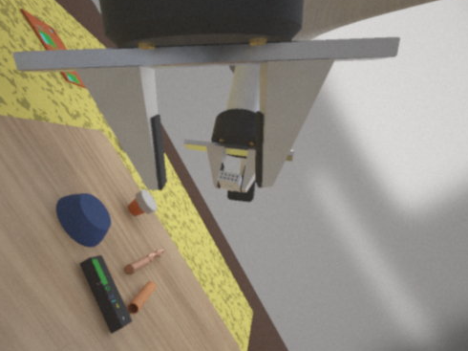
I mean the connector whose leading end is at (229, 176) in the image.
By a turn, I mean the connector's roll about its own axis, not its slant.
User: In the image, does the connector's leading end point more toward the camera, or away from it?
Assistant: Toward
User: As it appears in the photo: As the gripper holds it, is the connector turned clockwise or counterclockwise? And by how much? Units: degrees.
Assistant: 4.3 degrees clockwise
